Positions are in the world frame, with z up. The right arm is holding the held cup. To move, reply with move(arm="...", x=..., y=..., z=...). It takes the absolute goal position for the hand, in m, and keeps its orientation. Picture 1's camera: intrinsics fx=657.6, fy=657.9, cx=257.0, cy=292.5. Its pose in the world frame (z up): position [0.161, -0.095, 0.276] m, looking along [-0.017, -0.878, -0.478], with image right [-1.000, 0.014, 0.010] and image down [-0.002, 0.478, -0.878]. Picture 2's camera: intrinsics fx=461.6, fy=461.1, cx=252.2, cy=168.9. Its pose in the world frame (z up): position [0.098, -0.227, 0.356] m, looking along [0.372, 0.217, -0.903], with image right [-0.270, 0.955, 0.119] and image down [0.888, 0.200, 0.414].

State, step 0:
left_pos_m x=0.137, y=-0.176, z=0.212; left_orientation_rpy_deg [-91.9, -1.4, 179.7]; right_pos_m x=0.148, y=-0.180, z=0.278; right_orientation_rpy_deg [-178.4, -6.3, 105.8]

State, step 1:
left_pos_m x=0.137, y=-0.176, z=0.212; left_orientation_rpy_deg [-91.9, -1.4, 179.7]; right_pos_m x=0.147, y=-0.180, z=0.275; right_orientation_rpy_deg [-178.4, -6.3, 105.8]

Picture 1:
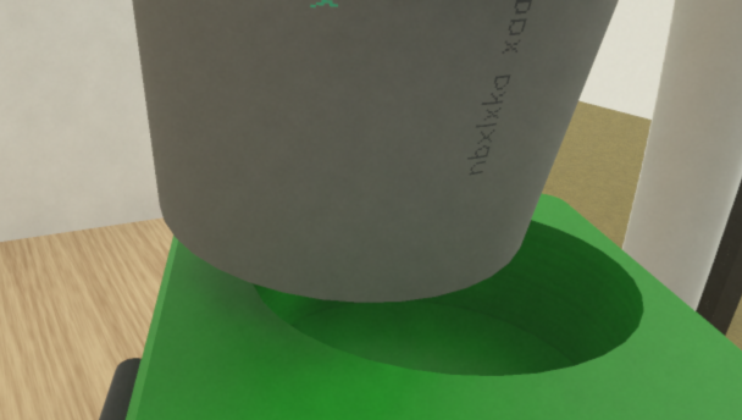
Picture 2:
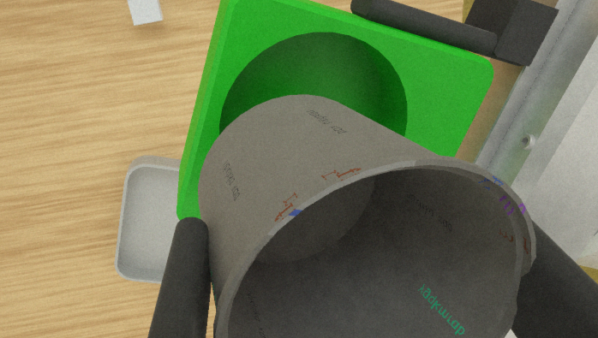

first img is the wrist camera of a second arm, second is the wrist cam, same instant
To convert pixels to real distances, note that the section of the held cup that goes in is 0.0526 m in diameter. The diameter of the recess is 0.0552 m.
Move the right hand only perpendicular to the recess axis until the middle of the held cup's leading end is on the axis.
move(arm="right", x=0.133, y=-0.176, z=0.275)
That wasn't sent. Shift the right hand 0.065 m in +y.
move(arm="right", x=0.147, y=-0.115, z=0.275)
